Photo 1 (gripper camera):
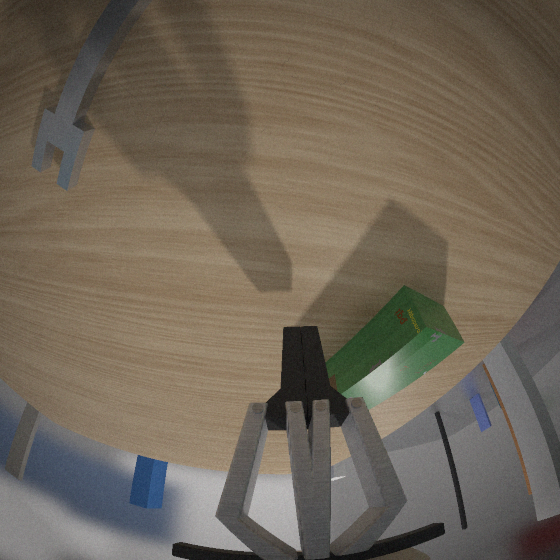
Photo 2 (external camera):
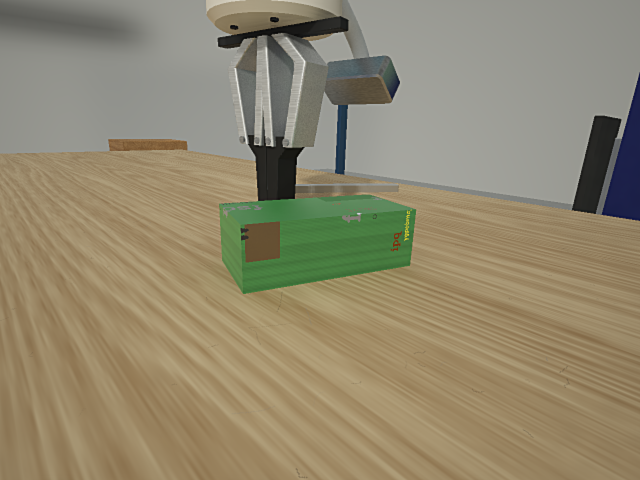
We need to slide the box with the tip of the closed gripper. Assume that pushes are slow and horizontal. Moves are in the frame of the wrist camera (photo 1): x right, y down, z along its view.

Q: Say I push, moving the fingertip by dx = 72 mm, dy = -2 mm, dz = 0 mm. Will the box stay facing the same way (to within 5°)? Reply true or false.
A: false
